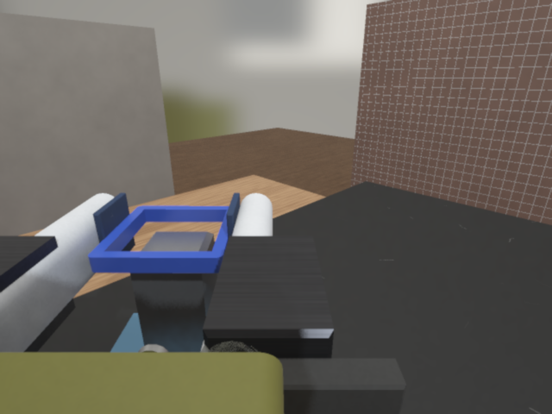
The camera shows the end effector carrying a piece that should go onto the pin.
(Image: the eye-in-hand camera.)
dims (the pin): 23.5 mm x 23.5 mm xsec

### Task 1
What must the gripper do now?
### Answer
It's lined up and straight, so slide it straight on.
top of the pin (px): [174, 243]
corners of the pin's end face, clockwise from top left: [156, 231], [207, 231], [195, 257], [136, 257]
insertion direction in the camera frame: [0.00, 0.93, 0.37]
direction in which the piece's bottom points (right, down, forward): [0.00, 0.92, 0.38]
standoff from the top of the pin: 1.5 mm
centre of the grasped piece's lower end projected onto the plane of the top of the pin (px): [175, 245]
